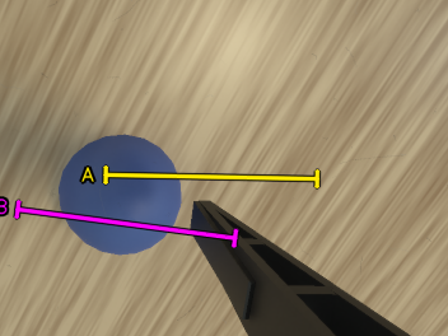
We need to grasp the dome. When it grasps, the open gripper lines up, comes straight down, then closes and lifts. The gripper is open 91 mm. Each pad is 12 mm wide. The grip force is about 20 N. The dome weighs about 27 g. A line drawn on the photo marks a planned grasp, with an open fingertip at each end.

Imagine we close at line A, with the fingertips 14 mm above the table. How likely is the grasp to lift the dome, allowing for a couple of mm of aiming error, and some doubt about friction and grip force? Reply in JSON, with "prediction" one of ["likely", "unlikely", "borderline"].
{"prediction": "unlikely"}
